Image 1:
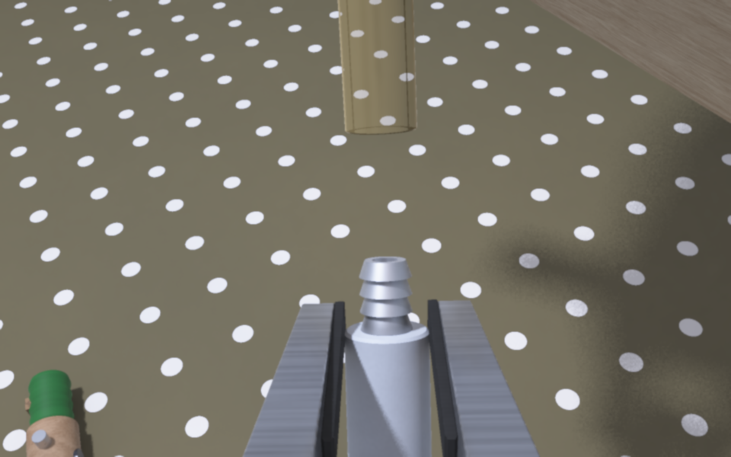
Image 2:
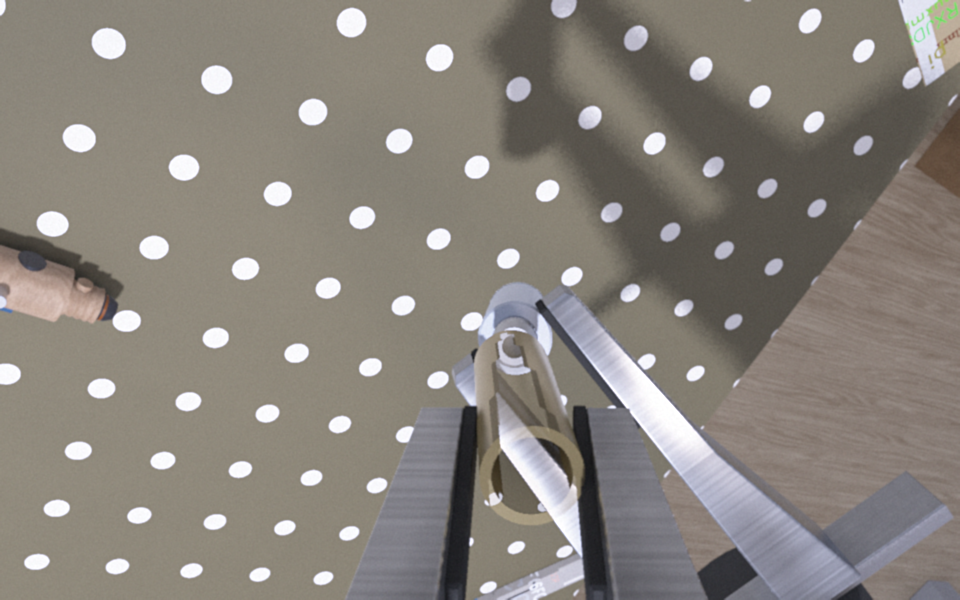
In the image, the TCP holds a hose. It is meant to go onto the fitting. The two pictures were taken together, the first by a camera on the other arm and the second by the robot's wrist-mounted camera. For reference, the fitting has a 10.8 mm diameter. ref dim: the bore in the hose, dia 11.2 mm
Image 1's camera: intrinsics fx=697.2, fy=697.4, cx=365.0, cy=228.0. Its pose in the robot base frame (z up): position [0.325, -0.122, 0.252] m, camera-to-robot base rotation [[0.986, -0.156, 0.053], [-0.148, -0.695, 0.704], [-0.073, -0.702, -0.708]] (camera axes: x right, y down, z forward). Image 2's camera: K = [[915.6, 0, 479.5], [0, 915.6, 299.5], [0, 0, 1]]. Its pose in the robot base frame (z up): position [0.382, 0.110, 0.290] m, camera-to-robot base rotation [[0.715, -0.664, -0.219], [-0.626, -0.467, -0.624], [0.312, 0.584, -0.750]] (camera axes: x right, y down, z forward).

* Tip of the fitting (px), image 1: (385, 259)
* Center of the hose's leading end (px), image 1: (381, 130)
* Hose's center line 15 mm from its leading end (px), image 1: (377, 53)
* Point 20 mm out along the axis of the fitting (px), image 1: (382, 161)
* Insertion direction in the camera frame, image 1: [0.03, 0.99, 0.11]
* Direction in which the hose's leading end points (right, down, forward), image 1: [0.05, 0.97, 0.25]
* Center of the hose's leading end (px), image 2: (511, 365)
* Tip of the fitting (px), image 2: (514, 346)
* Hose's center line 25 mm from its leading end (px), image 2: (519, 407)
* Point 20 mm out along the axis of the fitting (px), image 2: (512, 360)
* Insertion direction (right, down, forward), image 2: [0.05, -0.09, 0.99]
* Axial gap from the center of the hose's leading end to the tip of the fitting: 26.3 mm
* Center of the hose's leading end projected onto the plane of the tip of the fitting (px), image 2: (513, 346)
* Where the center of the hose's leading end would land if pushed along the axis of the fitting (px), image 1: (384, 259)
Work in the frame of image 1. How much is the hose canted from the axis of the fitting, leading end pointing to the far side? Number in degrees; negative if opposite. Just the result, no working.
8.2
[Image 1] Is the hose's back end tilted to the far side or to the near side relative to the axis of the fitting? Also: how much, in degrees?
8.2 deg to the near side
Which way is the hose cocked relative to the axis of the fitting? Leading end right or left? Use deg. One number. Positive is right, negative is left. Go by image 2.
-4.1
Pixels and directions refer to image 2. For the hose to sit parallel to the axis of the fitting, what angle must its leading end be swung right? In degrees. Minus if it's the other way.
4.1
